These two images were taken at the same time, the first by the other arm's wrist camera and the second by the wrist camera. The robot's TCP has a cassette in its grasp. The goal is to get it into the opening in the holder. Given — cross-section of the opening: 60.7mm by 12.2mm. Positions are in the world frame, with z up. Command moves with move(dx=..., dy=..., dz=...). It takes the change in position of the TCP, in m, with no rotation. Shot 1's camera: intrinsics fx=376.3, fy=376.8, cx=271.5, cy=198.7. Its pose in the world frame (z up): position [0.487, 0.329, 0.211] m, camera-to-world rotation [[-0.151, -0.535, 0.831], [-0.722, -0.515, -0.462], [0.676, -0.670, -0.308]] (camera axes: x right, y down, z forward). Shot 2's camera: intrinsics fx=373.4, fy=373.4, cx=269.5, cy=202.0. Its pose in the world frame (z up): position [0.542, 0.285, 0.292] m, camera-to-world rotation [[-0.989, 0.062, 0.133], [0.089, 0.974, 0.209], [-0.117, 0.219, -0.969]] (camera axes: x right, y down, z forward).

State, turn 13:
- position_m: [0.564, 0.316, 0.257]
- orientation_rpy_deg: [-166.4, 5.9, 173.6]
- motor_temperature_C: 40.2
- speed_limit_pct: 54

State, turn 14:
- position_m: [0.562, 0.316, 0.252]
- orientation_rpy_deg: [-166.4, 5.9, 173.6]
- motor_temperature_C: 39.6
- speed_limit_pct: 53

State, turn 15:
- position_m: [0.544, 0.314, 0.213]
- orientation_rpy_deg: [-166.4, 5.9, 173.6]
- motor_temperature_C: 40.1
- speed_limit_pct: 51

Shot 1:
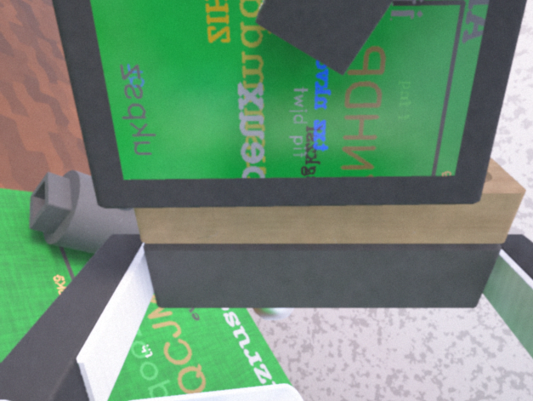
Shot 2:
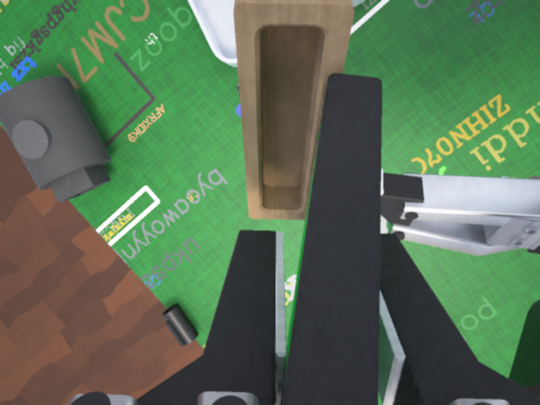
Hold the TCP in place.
move(dx=0.000, dy=0.000, dz=0.000)

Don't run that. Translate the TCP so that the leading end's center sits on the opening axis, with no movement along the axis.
move(dx=0.012, dy=-0.007, dz=0.006)
